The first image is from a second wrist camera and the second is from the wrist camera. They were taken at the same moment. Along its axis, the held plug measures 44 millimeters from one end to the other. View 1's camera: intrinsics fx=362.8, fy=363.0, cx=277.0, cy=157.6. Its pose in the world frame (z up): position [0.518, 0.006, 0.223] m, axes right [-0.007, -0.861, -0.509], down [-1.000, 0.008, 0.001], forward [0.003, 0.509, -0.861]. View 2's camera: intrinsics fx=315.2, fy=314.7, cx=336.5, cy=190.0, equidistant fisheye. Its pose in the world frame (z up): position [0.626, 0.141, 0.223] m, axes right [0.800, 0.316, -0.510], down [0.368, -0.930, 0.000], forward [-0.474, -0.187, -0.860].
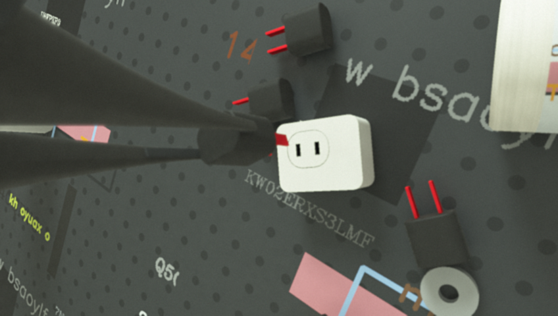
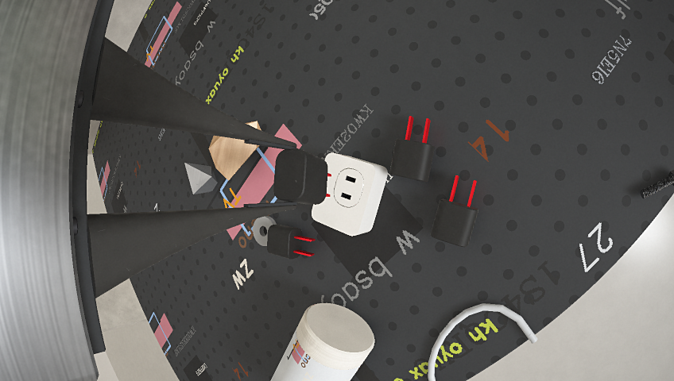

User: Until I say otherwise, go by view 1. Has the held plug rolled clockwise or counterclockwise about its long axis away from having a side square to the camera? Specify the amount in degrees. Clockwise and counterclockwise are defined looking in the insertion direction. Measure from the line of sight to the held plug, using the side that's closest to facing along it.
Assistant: 29 degrees counterclockwise
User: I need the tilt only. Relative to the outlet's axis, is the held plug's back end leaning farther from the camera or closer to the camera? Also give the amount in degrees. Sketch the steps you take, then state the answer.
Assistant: If it were straight, the held plug would be seen about 30° from end-on
It's seen about 39° from end-on
Its back end leans 39 - 30 = 9° farther from the camera, so its tip points closer to the camera
So: 9 degrees farther
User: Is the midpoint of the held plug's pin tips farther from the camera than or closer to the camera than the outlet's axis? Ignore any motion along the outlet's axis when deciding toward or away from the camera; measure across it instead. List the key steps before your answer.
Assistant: View 1: tip at (278, 145), outlet at (307, 149)
View 2: tip at (326, 185), outlet at (348, 187)
Let g be the gap along the axis, d the offset away from view 1's camera, and s the offset downward in view 1
s ≈ -1.3 mm
In view 1 it looks 15.6 mm out along the axis: 0.44 g + 0.9 d + 0.01 s = 15.6
In view 2 it looks 13.6 mm out along the axis: 0.48 g - 0.36 d + 0.8 s = 13.6
Solving: g = 31.8 mm, d = 1.8 mm
So: Farther
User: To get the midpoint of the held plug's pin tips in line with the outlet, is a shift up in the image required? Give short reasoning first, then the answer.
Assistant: Tip at (278, 145), outlet at (307, 149)
Gap along the axis ≈ 32.0 mm
Pushed straight in, it lands at (304, 146)
Its miss has a component of 2.1 px up in the image
Scale that way ≈ 1.64 px/mm
Offset = 2.1 / 1.64 = 1.3 mm
So: No
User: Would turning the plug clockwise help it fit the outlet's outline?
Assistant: Yes.
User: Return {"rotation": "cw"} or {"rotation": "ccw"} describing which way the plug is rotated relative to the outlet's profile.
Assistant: {"rotation": "ccw"}
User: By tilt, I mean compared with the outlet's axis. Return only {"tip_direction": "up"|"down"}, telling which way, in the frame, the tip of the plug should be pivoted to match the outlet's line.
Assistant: {"tip_direction": "up"}
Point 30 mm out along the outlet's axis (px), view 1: (283, 148)
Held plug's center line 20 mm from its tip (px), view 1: (252, 142)
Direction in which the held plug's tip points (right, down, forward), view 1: [0.63, 0.05, 0.77]
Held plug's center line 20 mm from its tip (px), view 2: (311, 180)
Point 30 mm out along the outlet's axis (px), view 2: (325, 187)
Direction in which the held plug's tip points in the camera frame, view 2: [0.41, 0.12, 0.90]
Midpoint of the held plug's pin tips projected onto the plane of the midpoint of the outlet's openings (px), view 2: (350, 186)
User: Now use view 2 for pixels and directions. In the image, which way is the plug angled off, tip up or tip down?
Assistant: Tip down
